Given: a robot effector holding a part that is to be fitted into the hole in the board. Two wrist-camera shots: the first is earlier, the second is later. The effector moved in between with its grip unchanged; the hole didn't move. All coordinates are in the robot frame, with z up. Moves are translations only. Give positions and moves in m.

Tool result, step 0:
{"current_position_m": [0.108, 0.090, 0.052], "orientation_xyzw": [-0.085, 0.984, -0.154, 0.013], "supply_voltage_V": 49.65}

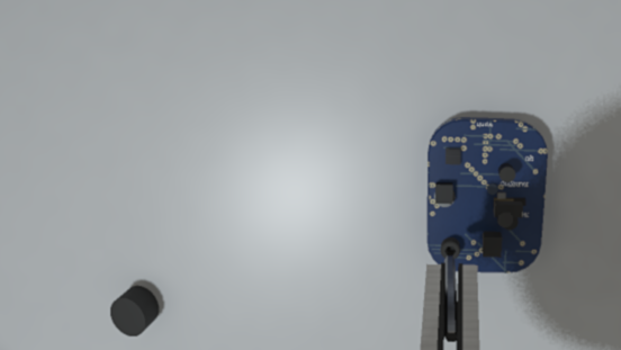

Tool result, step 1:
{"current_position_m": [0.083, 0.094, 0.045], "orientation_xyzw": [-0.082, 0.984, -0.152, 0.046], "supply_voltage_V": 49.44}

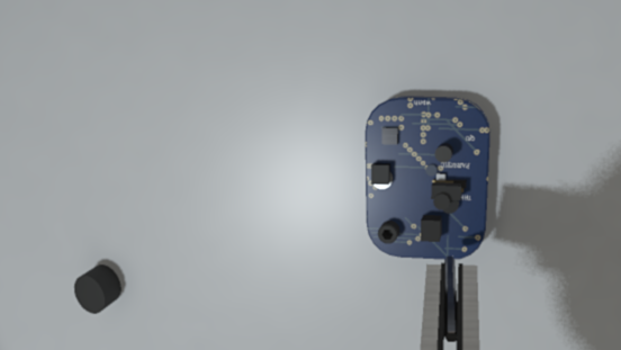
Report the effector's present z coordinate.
0.045

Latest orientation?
[-0.082, 0.984, -0.152, 0.046]

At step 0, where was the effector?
[0.108, 0.090, 0.052]
